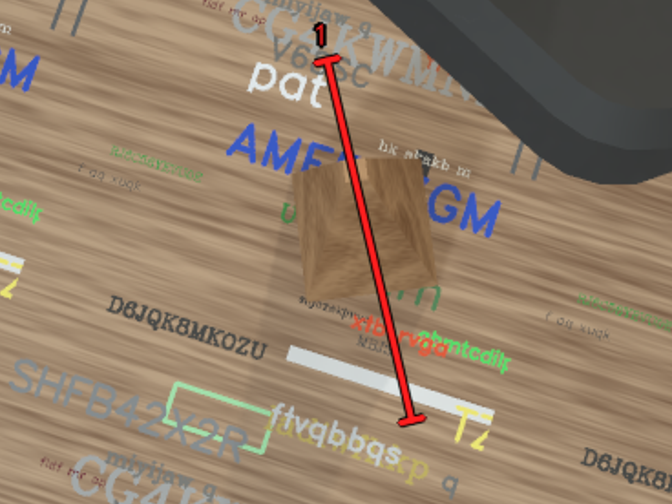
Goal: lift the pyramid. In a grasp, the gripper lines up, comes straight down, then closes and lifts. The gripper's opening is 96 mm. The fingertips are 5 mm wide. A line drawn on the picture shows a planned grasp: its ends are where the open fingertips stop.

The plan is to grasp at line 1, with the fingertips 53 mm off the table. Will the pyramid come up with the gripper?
Yes
